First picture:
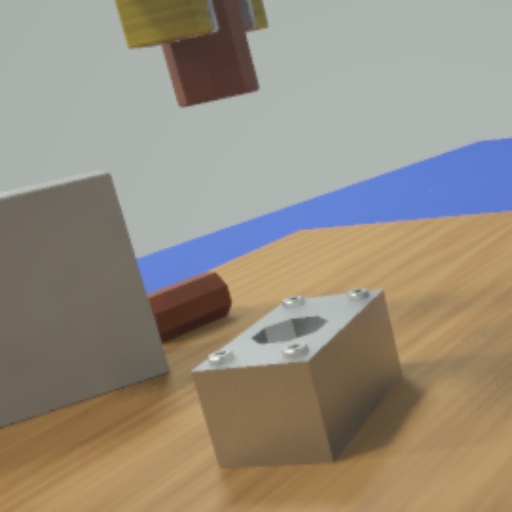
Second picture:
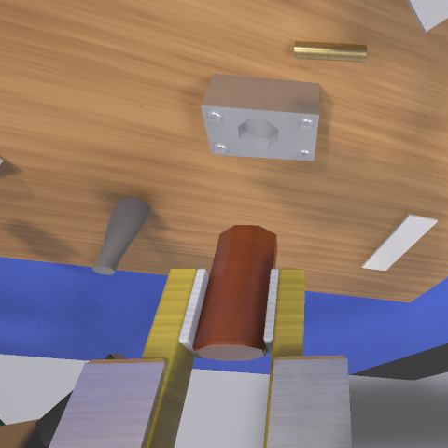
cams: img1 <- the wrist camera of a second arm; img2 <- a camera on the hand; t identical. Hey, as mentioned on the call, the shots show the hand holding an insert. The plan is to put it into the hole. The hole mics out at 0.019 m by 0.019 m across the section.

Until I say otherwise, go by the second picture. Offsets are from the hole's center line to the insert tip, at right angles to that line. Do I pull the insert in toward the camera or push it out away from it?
Push it out away from the camera, 6.2 mm.

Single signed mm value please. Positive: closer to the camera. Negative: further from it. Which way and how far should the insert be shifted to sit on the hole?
-6.2

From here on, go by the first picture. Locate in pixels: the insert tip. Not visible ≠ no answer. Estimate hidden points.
(219, 99)

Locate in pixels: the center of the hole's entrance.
(289, 329)

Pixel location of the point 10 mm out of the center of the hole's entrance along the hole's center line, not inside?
(280, 293)

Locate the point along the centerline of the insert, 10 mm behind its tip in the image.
(208, 58)

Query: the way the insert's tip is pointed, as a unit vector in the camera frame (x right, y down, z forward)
[0.21, 0.94, 0.27]

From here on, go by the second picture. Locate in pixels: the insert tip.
(249, 238)

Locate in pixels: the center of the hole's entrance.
(258, 134)

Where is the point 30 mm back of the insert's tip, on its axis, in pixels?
(234, 332)

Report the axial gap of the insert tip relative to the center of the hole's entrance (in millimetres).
59.7 mm

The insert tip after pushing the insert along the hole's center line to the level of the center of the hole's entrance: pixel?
(268, 126)

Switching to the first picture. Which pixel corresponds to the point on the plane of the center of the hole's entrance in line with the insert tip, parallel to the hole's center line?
(279, 325)
